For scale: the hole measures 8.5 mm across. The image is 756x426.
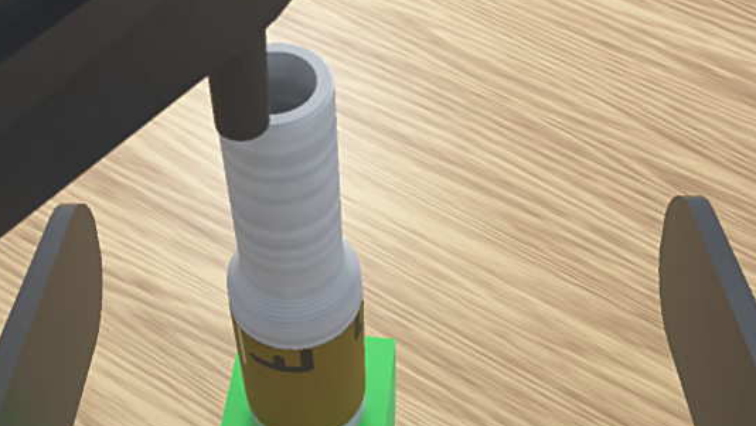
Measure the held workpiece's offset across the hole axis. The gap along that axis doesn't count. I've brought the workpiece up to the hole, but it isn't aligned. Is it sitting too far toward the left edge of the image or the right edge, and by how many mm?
The left edge, 3.3 mm
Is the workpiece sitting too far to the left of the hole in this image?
Yes
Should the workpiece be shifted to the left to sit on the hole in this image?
No
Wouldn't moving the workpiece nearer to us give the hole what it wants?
No
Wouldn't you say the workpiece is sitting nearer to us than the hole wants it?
Yes
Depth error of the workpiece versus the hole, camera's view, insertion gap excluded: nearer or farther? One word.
nearer
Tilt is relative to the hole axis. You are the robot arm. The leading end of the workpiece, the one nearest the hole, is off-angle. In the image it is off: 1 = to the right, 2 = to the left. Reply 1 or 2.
2
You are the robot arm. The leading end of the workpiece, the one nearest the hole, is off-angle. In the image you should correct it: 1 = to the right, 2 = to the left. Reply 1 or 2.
1
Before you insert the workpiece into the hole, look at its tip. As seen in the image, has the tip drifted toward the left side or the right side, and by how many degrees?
The left side, 2 degrees
